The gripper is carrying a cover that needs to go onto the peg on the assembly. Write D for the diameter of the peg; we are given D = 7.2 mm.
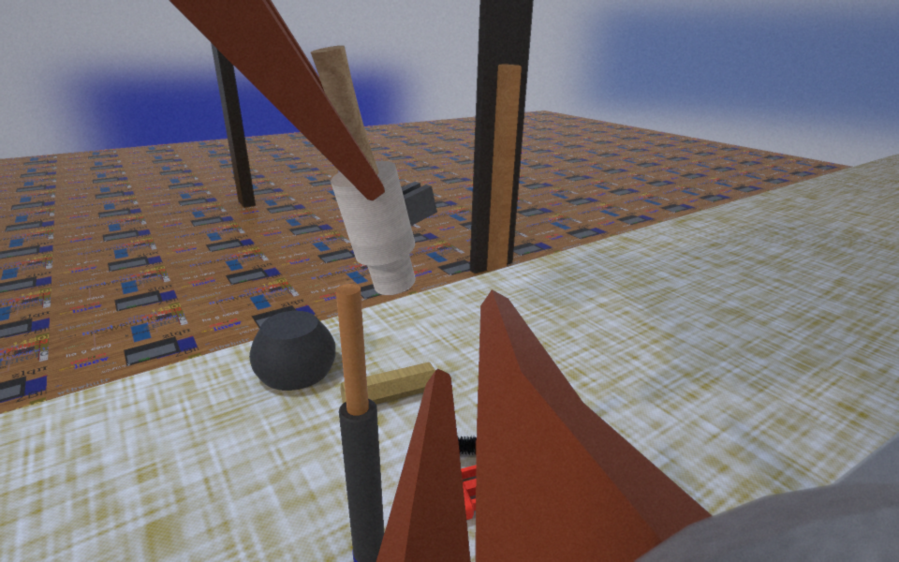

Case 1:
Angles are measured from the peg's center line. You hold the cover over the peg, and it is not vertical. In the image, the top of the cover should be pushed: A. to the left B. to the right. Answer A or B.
B
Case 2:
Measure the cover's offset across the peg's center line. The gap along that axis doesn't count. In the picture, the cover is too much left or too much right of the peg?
Too much right
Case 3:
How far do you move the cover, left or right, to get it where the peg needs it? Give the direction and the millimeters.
13.7 mm left
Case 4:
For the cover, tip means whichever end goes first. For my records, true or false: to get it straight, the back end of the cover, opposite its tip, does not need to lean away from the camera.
False
